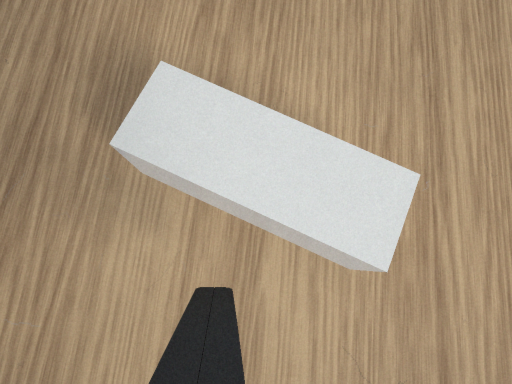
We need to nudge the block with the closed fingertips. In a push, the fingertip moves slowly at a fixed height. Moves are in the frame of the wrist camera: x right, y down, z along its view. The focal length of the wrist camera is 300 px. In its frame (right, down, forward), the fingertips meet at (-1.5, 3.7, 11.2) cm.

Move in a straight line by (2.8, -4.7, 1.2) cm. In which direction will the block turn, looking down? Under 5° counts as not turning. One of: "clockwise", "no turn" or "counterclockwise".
counterclockwise
